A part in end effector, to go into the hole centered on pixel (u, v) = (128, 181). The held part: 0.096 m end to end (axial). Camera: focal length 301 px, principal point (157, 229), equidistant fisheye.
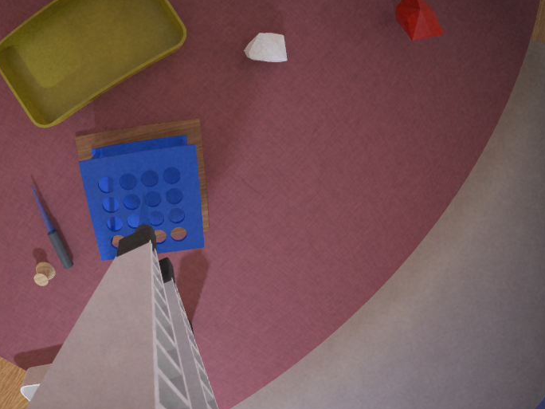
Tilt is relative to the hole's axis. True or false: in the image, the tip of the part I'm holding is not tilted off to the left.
False
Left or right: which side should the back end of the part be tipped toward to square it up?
Left
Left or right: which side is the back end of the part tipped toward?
Right
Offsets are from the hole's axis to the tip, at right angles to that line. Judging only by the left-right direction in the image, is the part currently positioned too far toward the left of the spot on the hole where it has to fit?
No
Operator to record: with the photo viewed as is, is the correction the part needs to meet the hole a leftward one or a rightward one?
Leftward
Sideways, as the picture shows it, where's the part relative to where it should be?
Too far right
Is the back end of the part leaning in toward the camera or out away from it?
away
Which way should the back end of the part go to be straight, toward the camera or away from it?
Toward the camera, by 8°.
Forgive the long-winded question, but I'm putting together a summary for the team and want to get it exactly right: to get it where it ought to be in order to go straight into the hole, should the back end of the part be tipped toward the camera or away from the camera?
Toward
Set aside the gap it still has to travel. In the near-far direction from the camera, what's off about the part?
It's too far from the camera.
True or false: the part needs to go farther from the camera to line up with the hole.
False
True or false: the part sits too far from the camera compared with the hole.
True
